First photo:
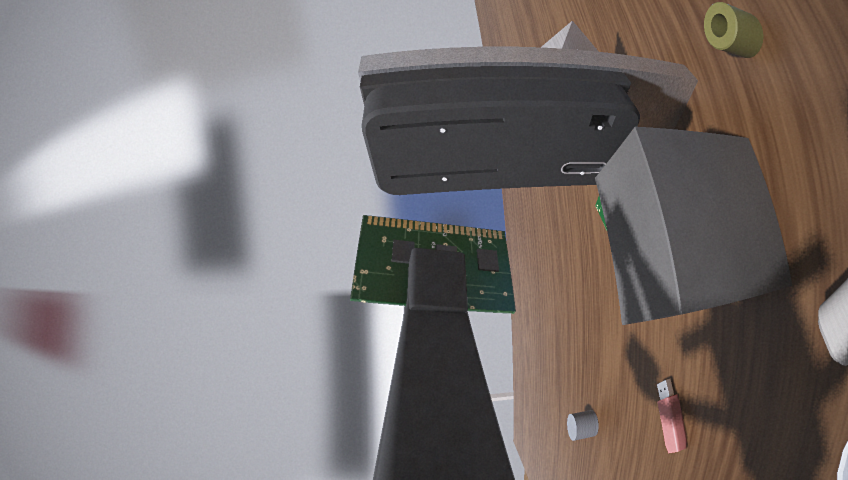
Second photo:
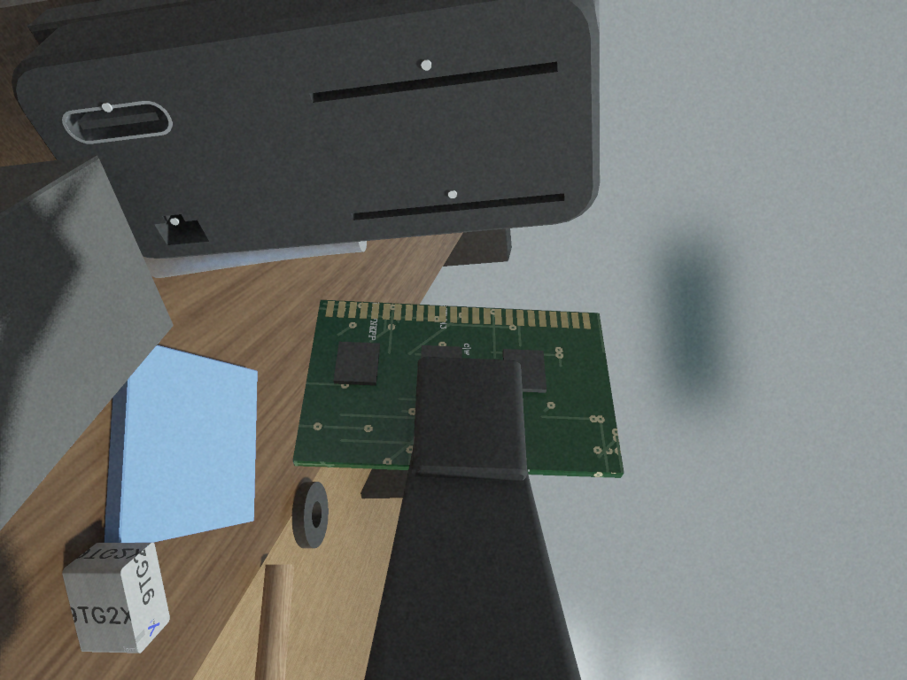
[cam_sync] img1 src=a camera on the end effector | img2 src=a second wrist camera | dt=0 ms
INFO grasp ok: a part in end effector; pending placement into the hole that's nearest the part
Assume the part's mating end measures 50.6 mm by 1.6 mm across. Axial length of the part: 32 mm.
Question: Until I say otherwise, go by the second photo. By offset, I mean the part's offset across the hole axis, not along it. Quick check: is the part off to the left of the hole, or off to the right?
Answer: It's off to the right.
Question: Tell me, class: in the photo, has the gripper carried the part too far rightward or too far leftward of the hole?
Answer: It has carried it too far rightward.
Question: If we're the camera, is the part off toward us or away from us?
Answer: toward us
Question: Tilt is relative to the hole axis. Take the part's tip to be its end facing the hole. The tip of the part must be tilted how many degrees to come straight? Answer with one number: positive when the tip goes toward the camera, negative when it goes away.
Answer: -5°
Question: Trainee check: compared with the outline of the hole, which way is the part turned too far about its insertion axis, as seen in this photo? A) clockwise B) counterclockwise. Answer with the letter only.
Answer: A
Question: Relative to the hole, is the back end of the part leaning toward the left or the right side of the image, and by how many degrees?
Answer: Toward the right side, 4 degrees
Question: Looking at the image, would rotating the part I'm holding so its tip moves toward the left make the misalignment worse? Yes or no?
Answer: Yes
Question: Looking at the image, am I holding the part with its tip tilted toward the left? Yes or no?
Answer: Yes
